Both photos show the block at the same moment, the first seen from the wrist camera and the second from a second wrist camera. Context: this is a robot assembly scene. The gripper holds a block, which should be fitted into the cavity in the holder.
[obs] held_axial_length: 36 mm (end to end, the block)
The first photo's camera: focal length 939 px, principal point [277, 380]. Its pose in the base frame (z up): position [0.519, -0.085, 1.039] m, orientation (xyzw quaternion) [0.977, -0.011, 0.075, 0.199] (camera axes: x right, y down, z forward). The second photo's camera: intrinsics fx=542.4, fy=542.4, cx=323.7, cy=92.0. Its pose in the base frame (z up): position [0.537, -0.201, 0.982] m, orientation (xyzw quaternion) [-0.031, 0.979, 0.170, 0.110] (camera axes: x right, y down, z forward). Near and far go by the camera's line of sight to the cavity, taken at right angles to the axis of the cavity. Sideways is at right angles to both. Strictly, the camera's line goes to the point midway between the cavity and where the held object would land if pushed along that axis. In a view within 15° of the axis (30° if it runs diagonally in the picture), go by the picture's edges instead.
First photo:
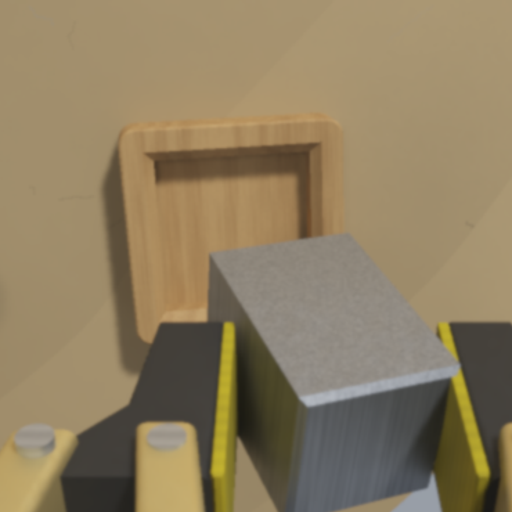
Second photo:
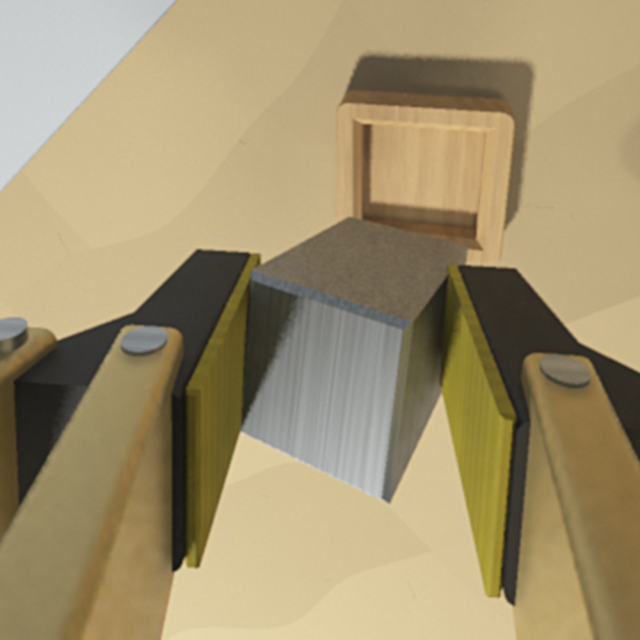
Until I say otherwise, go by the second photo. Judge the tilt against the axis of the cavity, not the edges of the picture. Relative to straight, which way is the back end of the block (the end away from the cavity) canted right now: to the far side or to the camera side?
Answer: Camera side

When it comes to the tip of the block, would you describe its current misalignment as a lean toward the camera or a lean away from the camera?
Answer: Away

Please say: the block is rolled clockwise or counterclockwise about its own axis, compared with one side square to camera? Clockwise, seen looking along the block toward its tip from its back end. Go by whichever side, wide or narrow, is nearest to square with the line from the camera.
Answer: counterclockwise

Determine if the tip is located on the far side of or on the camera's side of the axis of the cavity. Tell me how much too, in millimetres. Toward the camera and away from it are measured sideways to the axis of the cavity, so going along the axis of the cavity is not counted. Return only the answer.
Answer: 0 mm

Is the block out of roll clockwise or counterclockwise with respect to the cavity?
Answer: clockwise

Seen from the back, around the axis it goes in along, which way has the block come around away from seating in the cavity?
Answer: Clockwise

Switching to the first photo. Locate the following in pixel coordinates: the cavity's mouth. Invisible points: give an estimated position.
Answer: [237, 235]

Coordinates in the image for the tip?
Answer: [273, 301]

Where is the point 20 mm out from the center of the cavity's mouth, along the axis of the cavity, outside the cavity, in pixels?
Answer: [250, 263]

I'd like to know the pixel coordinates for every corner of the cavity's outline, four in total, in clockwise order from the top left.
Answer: [153, 162], [311, 153], [314, 302], [166, 314]

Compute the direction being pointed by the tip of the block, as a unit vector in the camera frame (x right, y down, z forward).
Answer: [-0.37, -0.61, 0.70]

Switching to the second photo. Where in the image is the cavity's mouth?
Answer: [419, 185]

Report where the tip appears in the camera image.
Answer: [399, 289]

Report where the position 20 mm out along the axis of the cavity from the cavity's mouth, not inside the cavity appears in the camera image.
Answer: [413, 229]

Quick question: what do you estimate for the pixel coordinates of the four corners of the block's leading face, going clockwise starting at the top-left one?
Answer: [354, 221], [463, 248], [448, 362], [342, 325]

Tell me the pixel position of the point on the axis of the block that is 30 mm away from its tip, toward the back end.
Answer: [333, 361]

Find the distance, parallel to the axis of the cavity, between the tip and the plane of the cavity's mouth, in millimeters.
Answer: 41 mm

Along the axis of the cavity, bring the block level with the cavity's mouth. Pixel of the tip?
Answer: [415, 183]

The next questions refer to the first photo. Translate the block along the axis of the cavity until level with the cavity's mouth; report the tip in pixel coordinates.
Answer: [242, 237]

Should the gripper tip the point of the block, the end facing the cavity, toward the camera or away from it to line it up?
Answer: Away from it
